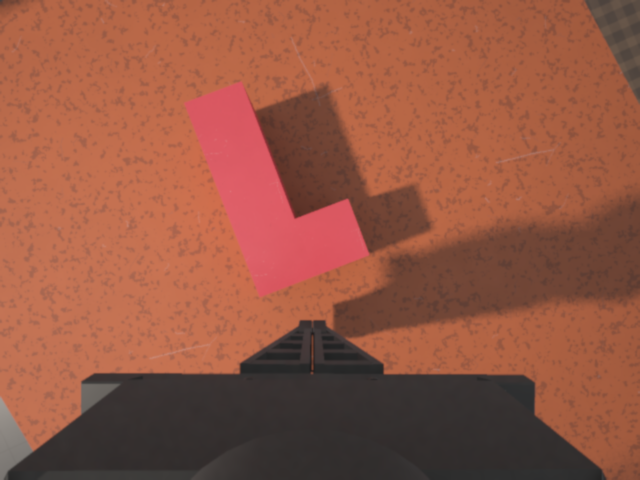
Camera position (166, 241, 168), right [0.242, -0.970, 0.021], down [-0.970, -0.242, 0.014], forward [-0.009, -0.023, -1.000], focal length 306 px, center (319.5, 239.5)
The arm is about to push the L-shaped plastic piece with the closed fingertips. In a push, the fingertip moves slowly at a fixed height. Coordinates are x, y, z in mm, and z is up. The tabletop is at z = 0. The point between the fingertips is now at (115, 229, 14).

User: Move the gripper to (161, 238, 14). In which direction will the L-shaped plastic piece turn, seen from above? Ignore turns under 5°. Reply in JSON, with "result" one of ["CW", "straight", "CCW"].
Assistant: {"result": "CCW"}
